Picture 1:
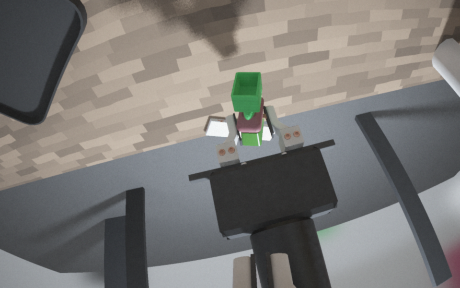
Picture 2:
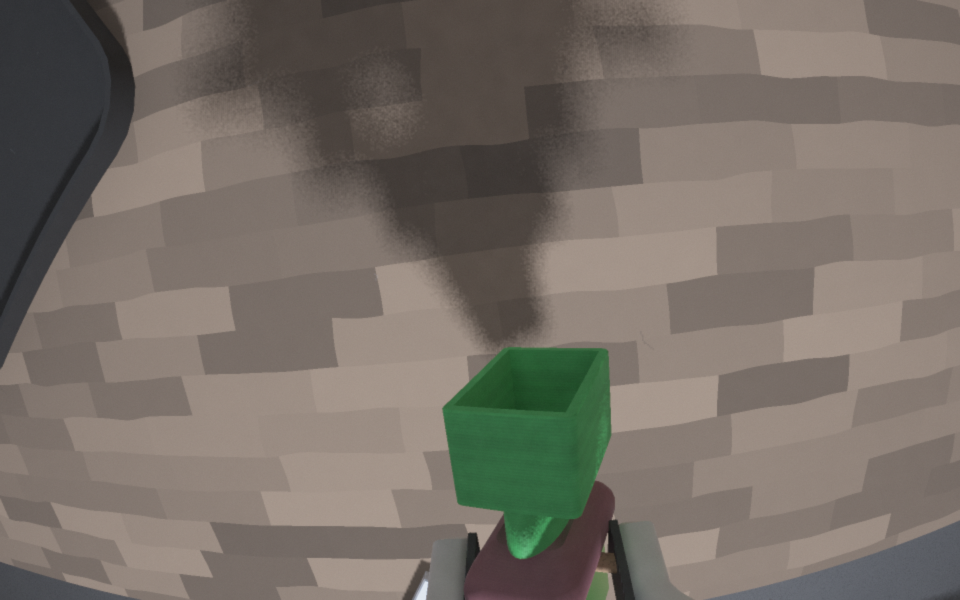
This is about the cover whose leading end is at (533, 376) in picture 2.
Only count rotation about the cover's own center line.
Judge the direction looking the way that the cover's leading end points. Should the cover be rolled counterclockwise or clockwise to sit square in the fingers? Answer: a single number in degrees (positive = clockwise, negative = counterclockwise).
19.5
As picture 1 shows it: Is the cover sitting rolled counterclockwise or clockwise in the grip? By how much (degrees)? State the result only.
Clockwise, 19.5°
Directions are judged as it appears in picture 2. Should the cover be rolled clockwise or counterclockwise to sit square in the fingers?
Counterclockwise
